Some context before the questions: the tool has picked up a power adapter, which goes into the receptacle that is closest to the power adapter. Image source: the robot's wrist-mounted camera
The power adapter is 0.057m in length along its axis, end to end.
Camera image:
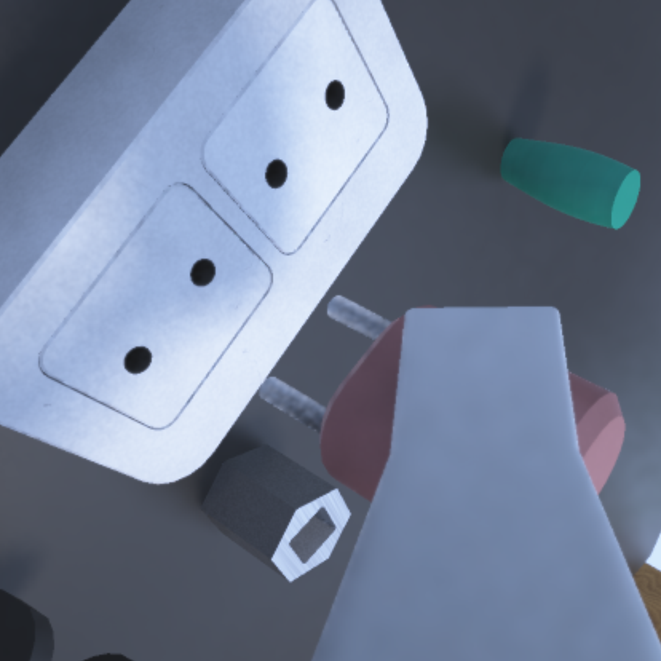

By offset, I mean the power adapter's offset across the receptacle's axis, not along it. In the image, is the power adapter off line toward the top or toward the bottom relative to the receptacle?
Toward the top
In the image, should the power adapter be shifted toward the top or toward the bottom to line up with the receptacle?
Toward the bottom
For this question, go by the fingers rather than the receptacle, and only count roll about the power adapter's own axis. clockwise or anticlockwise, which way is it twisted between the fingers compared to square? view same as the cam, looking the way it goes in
anticlockwise
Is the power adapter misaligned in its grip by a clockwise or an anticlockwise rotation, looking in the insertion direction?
Anticlockwise
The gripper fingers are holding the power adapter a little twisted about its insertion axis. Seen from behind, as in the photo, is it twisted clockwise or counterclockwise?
Counterclockwise
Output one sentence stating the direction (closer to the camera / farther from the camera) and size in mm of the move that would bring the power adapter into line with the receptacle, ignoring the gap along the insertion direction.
Move it 9 mm closer to the camera.
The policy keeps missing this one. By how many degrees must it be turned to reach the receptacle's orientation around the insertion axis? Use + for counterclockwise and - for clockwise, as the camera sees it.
6°
